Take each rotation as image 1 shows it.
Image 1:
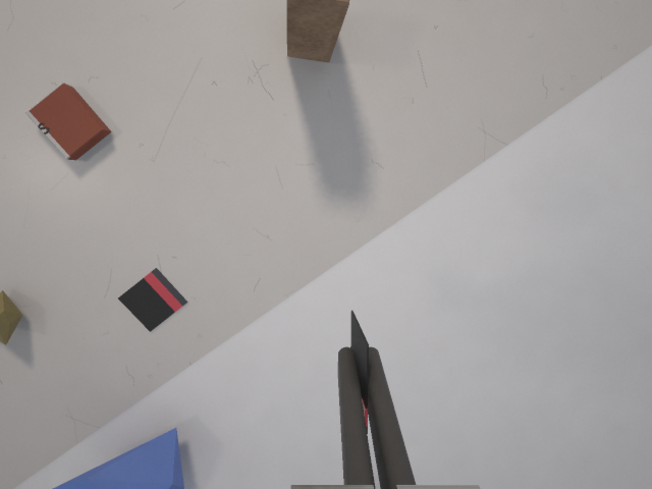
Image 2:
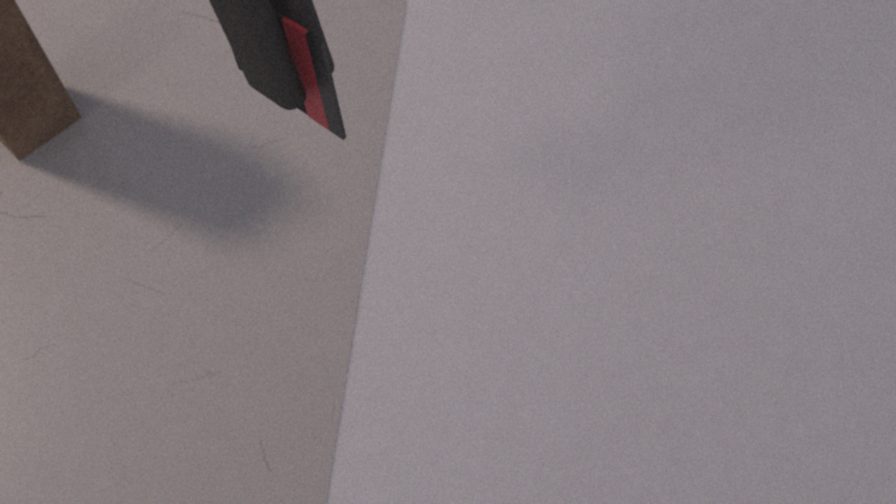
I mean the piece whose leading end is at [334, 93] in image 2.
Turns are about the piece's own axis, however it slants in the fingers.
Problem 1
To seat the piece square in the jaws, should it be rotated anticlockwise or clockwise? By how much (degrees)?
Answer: clockwise, 6°
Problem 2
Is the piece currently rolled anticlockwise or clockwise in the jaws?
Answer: anticlockwise
